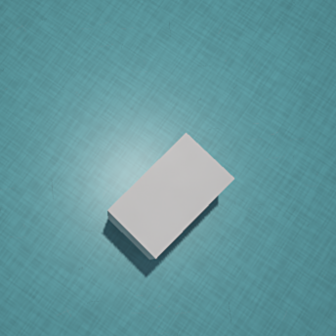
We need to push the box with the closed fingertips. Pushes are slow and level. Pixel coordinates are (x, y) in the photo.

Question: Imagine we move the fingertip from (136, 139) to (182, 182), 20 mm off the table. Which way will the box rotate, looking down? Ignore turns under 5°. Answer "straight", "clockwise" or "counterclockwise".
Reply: clockwise
